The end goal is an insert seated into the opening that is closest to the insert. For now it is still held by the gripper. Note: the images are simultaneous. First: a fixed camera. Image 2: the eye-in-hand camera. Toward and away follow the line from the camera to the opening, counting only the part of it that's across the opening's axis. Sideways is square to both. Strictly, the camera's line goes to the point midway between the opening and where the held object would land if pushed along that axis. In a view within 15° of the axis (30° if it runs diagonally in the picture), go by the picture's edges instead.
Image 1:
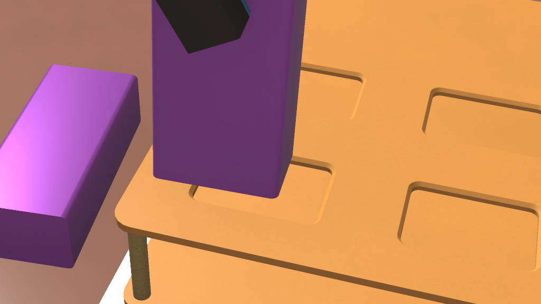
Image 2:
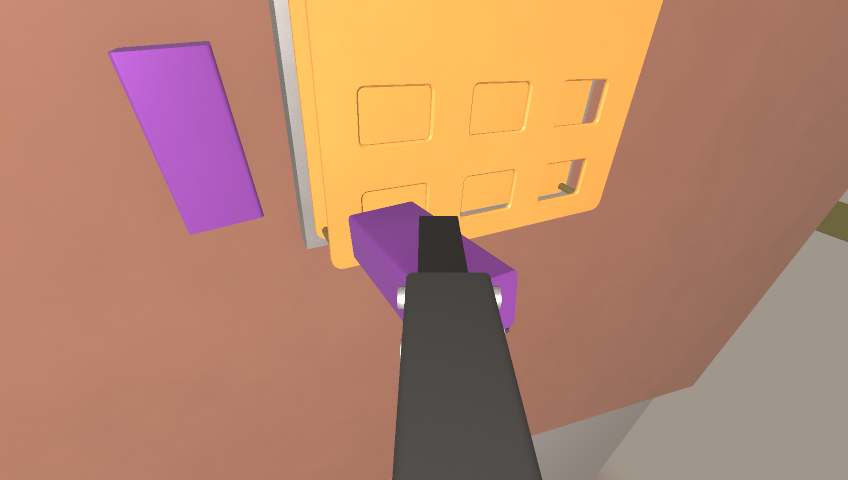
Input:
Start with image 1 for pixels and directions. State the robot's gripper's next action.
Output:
Swing the insert's rear end 6° toward the camera, pivoting on its leading end. Turn it 3° clockwise, as seen from its rear end. Move the insert 10.6 mm right and 2.1 mm away from the camera. Then slide it straight in.

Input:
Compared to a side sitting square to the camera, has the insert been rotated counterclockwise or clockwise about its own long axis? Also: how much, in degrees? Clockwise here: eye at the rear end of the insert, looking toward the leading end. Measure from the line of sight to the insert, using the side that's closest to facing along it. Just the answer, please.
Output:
Clockwise, 13°
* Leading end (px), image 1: [224, 164]
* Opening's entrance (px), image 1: [263, 181]
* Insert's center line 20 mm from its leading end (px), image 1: [227, 99]
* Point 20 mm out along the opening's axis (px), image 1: [265, 123]
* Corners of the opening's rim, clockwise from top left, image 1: [216, 142], [334, 166], [315, 223], [189, 196]
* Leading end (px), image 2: [384, 229]
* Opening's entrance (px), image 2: [396, 210]
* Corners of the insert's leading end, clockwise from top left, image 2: [347, 215], [414, 200], [416, 242], [354, 259]
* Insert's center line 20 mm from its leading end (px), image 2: [401, 246]
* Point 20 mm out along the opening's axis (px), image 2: [414, 228]
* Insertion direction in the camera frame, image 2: [-0.46, -0.47, 0.75]
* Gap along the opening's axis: 7.6 mm
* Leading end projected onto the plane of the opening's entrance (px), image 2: [378, 222]
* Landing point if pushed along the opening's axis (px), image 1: [224, 185]

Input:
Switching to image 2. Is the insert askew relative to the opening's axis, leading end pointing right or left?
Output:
Left
